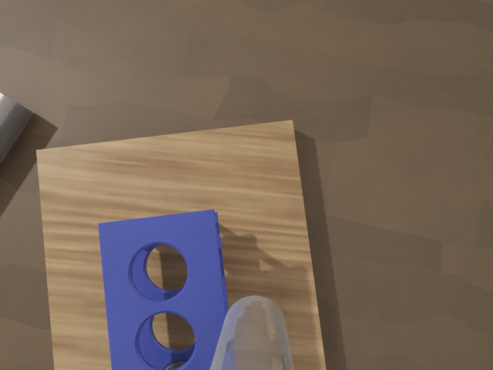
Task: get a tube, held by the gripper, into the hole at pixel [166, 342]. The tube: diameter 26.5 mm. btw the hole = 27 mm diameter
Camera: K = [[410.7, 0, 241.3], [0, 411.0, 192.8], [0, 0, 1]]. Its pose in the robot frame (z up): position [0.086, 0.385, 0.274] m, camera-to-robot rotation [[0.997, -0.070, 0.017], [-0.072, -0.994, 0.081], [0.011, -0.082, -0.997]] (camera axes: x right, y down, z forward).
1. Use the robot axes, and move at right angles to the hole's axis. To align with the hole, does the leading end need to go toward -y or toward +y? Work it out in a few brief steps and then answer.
Move to the right ≈ -40.9 mm, along [1.00, -0.07, 0.00]
Move toward the bottom of the picture ≈ 11.3 mm, along [-0.07, -1.00, 0.00]
y: -40.9 × -0.07 + 11.3 × -1.0 = -8.4 mm
Answer: -y

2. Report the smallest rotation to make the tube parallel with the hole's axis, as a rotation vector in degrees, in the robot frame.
[-4, 4, 0]

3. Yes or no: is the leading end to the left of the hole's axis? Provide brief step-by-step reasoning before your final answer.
Leading end at (254, 325), hole at (166, 342)
Gap along the axis ≈ 15.5 mm
Pushed straight in, it lands at (253, 317)
Its miss has a component of 87.1 px to the right
Scale that way ≈ 2.13 px/mm
Offset = 87.1 / 2.13 = 40.9 mm
Answer: No

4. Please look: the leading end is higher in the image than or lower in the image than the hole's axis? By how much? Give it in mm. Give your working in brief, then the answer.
Leading end at (254, 325), hole at (166, 342)
Gap along the axis ≈ 15.5 mm
Pushed straight in, it lands at (253, 317)
Its miss has a component of 24.6 px toward the top of the picture
Scale that way ≈ 2.18 px/mm
Offset = 24.6 / 2.18 = 11.3 mm
Answer: Higher, 11.3 mm

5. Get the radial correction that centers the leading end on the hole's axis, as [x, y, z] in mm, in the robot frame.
[-41.6, -8.3, 0.0]

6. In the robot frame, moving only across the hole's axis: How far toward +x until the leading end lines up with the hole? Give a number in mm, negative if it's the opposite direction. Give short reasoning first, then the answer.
Move to the right ≈ -40.9 mm, along [1.00, -0.07, 0.00]
Move toward the bottom of the picture ≈ 11.3 mm, along [-0.07, -1.00, 0.00]
x: -40.9 × 1.0 + 11.3 × -0.07 = -41.7 mm
Answer: -41.7

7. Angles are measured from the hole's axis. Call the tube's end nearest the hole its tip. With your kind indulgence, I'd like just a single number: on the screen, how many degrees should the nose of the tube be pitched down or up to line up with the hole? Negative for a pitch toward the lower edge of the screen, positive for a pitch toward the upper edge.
-5°

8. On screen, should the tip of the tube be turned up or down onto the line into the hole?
down

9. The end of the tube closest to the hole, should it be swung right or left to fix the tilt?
It should be swung left.
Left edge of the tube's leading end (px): (227, 325)
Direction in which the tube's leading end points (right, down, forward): [0.05, 0.00, 1.00]
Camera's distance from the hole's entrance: 20.7 cm
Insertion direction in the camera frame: [-0.01, 0.08, 1.00]
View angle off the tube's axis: 18°
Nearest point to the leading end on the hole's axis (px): (159, 352)
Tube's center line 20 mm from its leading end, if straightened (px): (257, 338)
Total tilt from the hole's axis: 6°
